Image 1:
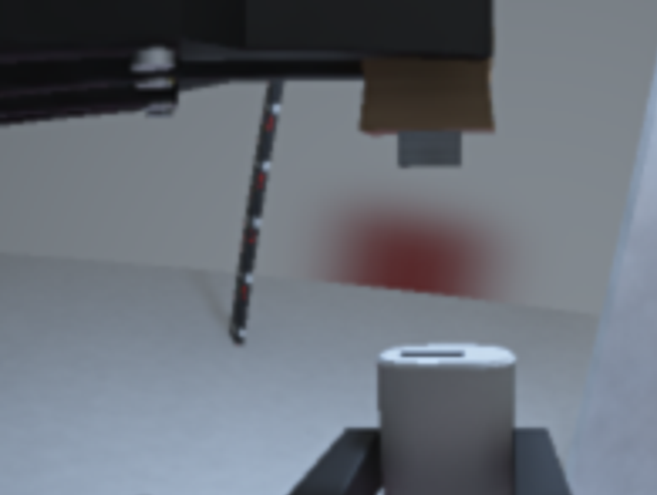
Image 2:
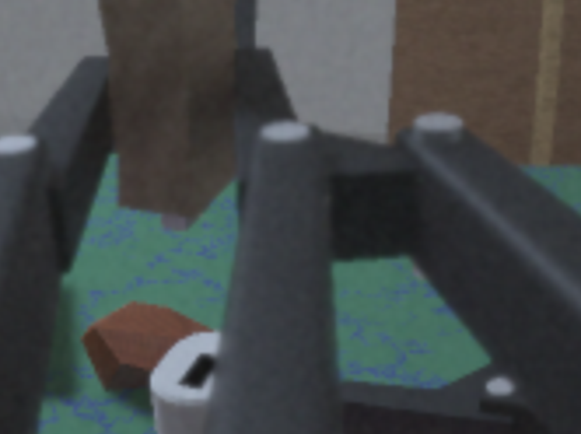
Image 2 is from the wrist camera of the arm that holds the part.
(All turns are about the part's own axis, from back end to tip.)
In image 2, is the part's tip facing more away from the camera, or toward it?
Away

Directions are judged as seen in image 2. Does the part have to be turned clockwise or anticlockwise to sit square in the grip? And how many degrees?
22° anticlockwise

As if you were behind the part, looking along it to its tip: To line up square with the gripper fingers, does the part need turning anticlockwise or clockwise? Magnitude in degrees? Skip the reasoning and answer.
22° anticlockwise
